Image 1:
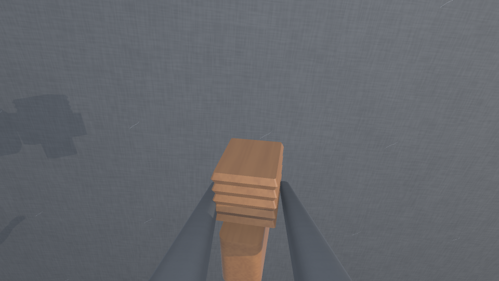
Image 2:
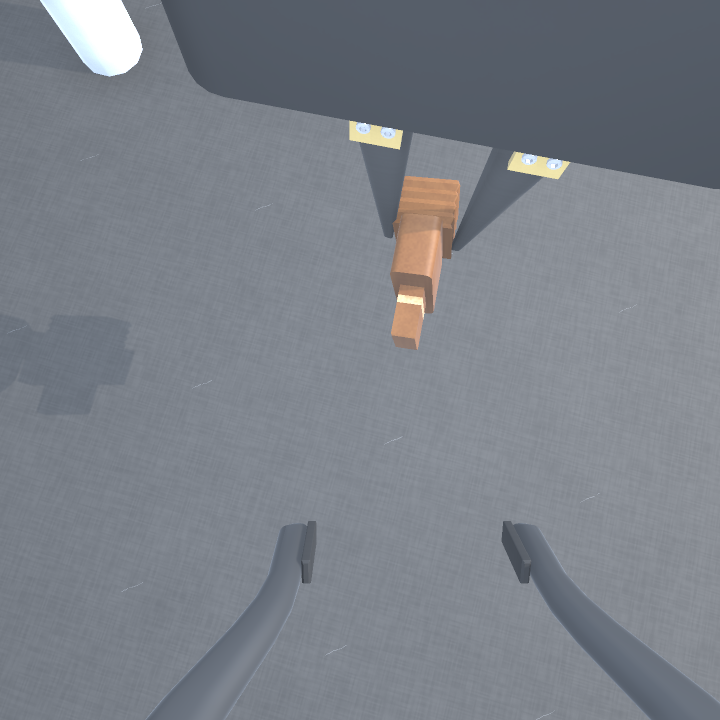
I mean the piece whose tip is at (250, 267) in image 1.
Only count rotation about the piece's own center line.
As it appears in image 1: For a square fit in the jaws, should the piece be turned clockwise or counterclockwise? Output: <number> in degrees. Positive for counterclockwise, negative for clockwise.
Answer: 10

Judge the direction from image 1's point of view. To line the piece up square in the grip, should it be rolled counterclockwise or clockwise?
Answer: counterclockwise

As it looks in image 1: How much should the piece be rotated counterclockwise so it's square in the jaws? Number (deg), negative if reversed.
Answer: 10

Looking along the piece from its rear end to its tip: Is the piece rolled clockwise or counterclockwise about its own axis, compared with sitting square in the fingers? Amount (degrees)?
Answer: clockwise, 10 deg
